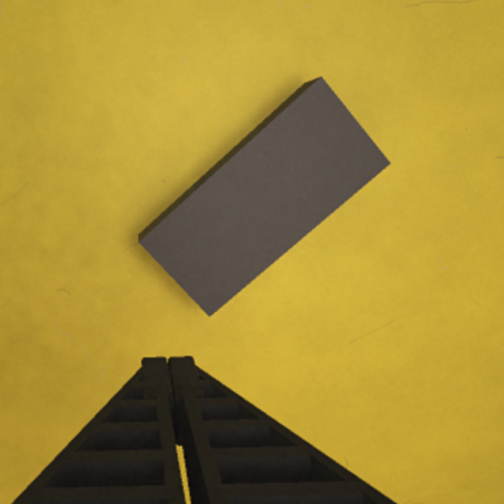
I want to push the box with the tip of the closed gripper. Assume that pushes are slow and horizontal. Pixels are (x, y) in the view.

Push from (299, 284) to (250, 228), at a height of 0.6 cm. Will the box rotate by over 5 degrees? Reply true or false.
true
